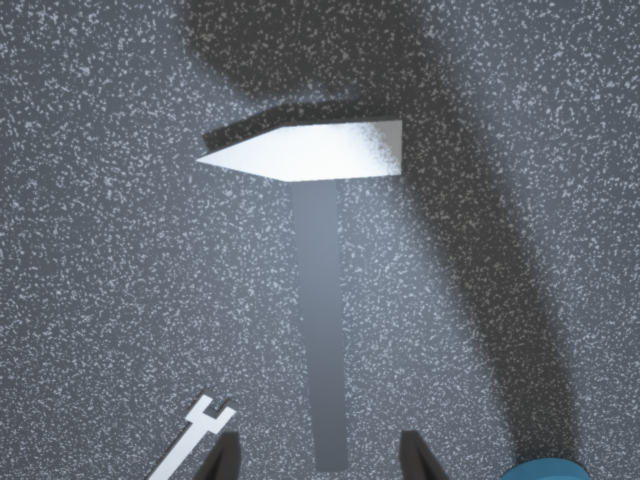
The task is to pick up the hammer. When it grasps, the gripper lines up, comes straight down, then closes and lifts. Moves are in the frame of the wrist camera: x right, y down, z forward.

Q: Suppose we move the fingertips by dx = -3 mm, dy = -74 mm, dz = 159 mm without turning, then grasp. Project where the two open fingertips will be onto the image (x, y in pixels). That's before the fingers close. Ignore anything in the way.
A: [286, 195] and [343, 195]

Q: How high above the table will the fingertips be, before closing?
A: 14 mm

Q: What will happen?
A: It's held firmly, and lifts cleanly.
